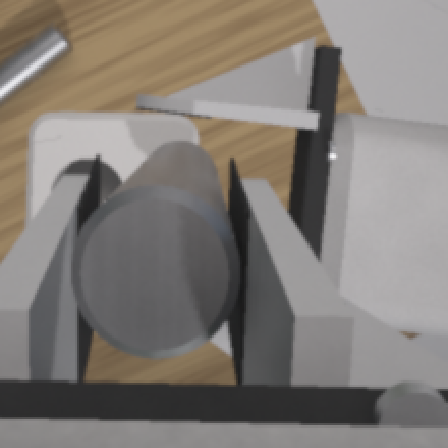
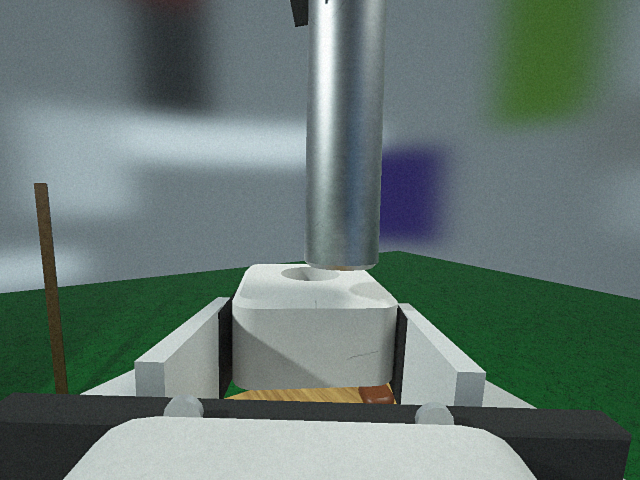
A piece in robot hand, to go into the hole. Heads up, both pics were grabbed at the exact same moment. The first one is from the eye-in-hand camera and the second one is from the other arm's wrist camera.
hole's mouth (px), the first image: (87, 195)
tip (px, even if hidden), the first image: (180, 178)
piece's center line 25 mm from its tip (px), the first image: (176, 192)
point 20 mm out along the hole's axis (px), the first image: (78, 207)
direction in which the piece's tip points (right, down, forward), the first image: [0.05, 0.07, 1.00]
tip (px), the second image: (340, 265)
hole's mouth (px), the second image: (310, 273)
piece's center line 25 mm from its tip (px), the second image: (343, 163)
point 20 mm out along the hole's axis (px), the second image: (312, 210)
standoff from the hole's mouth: 8 mm
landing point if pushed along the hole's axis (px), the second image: (339, 295)
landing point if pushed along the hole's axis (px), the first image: (179, 175)
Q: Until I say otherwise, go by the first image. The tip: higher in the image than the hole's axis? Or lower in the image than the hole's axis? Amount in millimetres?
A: 5 mm higher
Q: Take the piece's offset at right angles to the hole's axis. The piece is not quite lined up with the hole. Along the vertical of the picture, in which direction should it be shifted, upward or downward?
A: Downward
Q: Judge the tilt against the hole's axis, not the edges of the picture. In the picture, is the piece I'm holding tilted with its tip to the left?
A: No
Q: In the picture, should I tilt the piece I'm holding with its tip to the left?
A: Yes
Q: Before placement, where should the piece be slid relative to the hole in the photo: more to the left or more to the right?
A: It should be slid more to the left.
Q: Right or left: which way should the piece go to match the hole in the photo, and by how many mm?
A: Left, 23 mm
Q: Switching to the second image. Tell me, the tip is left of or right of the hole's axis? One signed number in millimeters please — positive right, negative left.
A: 8
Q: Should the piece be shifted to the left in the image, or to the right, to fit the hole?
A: It should be shifted to the left.
